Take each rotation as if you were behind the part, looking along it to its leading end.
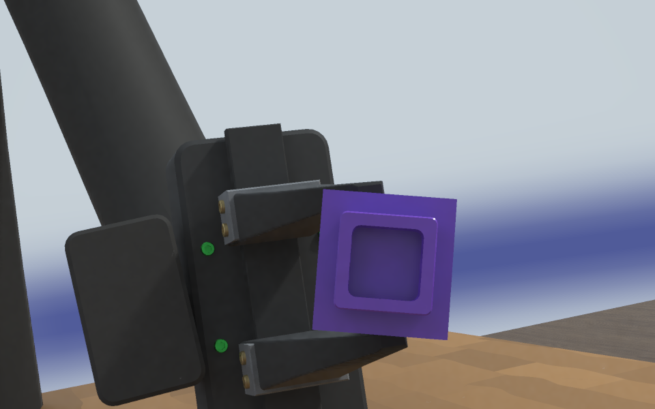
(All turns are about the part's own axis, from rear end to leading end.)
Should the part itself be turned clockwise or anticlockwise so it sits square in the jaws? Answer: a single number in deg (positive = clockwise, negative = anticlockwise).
13
